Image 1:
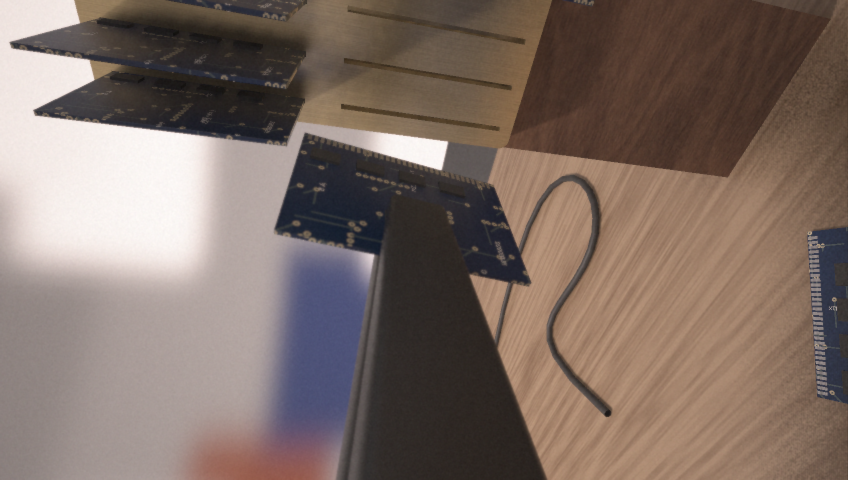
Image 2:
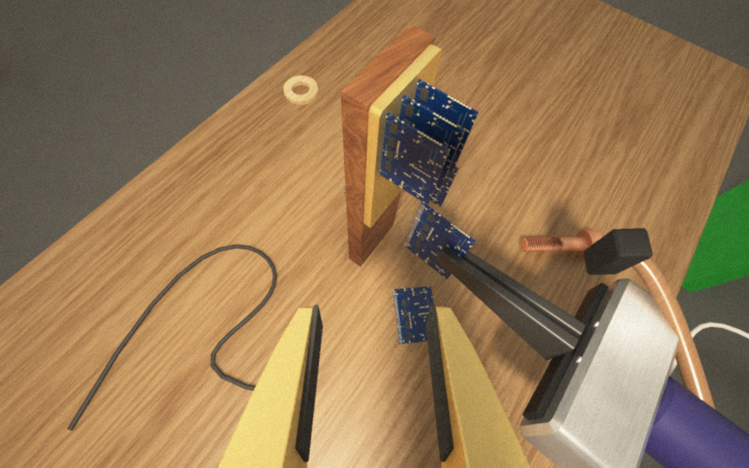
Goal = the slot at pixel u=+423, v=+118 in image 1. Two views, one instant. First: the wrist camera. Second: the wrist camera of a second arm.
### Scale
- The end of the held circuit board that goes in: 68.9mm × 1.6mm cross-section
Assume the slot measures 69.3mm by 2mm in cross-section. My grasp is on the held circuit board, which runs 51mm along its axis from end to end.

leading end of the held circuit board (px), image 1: [404, 161]
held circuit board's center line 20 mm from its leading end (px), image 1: [407, 193]
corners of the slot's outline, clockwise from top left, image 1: [343, 104], [498, 126], [497, 131], [343, 109]
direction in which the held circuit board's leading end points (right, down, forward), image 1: [-0.08, -0.64, 0.76]
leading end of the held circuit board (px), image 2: [412, 225]
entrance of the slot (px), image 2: [377, 203]
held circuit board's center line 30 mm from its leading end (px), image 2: [439, 246]
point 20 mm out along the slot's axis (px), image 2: [395, 215]
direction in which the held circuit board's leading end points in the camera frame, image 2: [-0.76, -0.61, 0.24]
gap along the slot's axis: 39.2 mm
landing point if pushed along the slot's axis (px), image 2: [375, 201]
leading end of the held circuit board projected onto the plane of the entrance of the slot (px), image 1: [397, 123]
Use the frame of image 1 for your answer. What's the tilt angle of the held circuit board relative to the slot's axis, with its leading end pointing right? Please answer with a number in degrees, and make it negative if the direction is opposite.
2.7
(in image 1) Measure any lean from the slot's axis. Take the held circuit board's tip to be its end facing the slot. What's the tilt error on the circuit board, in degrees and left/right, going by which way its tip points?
2.7° right
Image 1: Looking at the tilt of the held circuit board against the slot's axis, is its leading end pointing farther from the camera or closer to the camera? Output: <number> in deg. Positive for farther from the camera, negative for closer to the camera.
-4.2
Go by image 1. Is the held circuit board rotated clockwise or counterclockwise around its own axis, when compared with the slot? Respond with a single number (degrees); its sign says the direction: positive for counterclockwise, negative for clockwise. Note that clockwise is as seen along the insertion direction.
-9.0
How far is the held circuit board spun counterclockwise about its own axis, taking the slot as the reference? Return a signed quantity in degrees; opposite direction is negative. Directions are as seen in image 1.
-9.0
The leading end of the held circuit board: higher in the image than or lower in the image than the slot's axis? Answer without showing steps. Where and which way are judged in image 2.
higher
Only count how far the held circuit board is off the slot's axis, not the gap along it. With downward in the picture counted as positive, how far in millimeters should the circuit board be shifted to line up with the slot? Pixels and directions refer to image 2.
+1.2 mm
